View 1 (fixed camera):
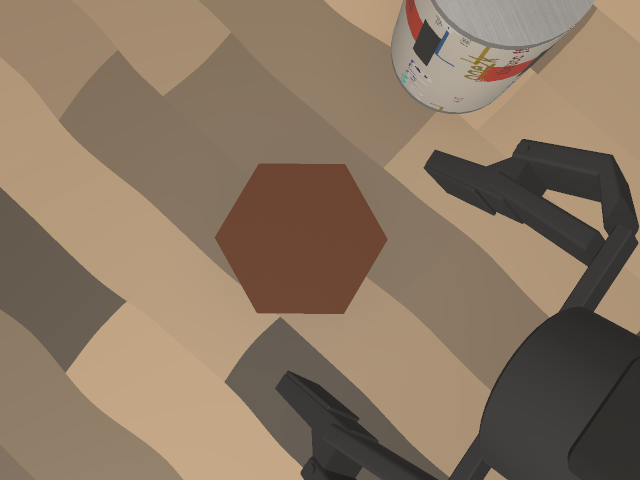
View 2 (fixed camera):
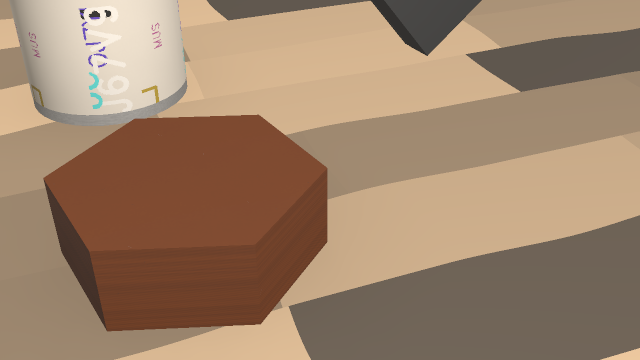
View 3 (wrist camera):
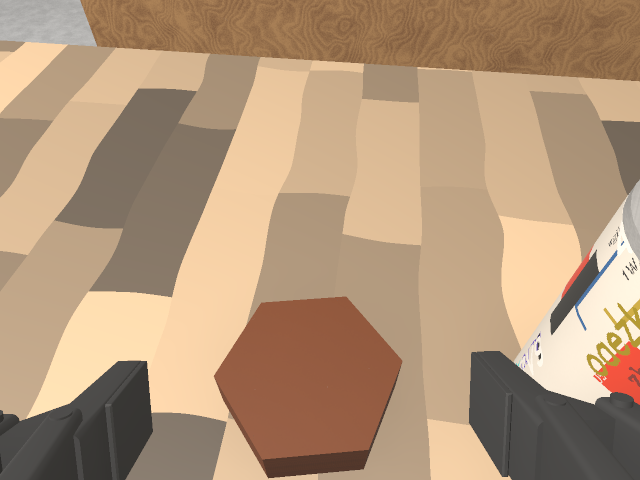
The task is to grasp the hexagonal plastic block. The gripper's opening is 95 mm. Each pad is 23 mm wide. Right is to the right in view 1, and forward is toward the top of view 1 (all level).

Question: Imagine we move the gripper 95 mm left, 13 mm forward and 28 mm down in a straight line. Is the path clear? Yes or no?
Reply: Yes
